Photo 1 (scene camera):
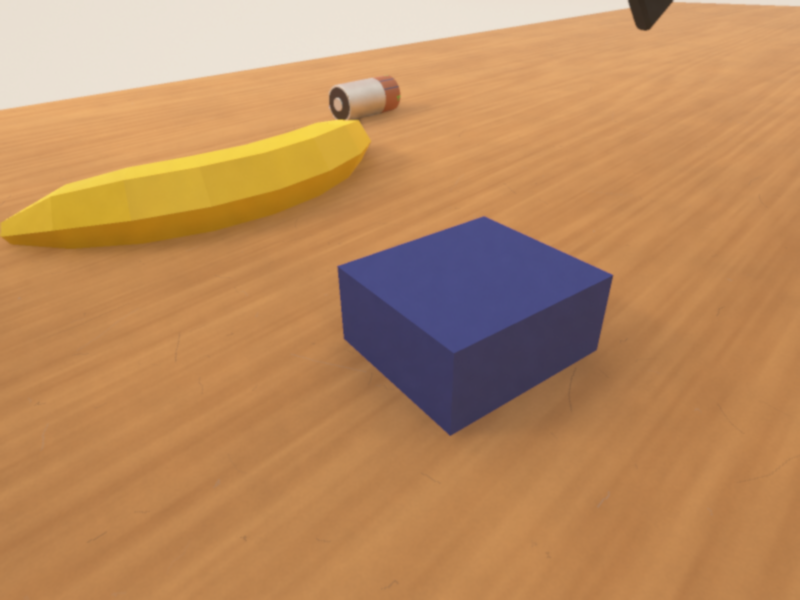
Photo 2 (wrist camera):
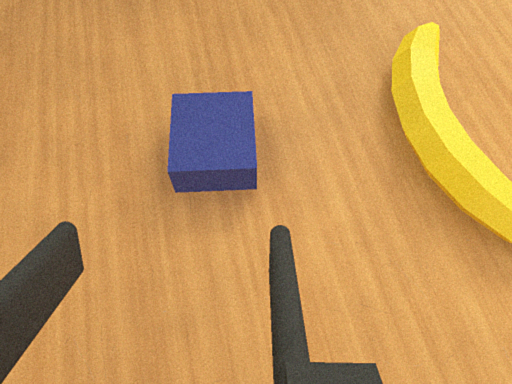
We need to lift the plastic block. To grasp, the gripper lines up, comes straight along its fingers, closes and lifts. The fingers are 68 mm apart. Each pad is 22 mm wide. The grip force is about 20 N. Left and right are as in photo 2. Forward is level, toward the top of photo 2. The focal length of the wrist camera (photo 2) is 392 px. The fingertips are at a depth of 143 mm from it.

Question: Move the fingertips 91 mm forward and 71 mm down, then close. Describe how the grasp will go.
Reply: It's held firmly, and lifts cleanly.

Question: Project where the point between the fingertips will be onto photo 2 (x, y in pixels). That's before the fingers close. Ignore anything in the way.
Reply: (209, 148)
